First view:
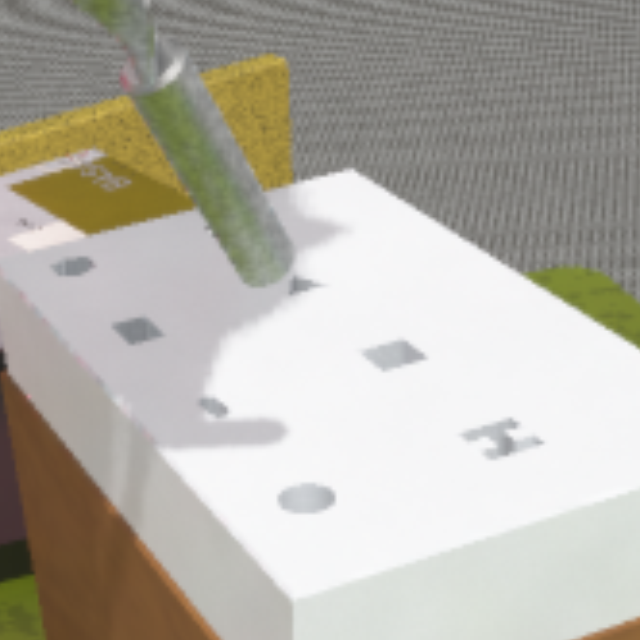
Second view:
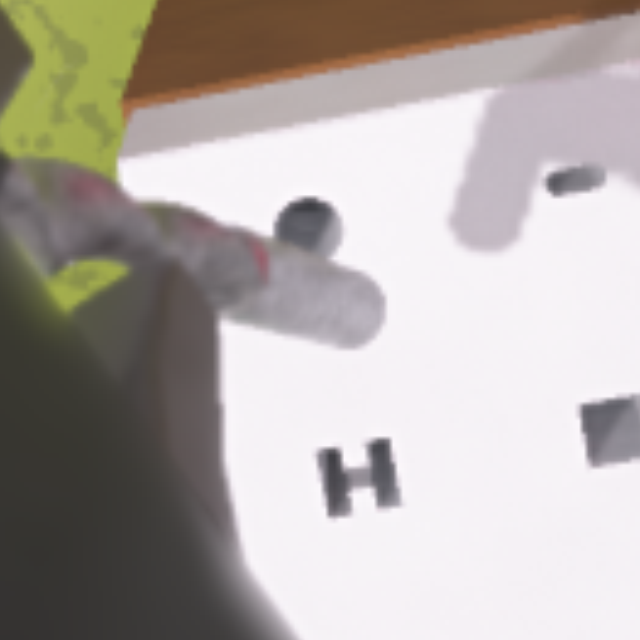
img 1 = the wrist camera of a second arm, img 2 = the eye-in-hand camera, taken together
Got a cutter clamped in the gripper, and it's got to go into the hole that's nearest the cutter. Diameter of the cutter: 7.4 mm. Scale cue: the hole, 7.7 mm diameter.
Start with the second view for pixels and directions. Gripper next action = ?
Swing the cutter's back end 17° right and 27° to the far side, pivoting on its leading end. Move the cutter 4 mm left and 2 mm to the far side. Then push it straight in.
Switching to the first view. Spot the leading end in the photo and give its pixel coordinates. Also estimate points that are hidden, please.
(269, 265)
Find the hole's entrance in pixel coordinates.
(306, 498)
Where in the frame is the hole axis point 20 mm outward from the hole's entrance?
(301, 360)
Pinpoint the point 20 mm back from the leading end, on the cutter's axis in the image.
(203, 153)
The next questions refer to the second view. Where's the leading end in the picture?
(350, 310)
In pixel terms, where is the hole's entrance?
(308, 231)
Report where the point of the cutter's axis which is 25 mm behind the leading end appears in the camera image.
(260, 282)
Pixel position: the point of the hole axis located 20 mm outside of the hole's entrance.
(310, 294)
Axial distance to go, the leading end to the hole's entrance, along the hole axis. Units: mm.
31 mm
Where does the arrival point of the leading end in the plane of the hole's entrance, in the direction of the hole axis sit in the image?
(342, 207)
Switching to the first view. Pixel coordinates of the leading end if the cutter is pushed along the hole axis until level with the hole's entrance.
(279, 488)
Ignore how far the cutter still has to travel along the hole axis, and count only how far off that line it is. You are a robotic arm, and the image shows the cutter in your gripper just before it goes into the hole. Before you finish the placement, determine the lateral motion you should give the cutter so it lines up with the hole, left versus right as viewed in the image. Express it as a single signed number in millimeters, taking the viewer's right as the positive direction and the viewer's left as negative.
+3 mm
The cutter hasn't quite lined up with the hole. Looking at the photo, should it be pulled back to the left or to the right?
It should be pulled back to the right.
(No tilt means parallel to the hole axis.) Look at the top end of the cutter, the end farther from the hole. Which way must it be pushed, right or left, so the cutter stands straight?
Right
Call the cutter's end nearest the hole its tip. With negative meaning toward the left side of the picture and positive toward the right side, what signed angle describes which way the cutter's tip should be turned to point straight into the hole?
-19°
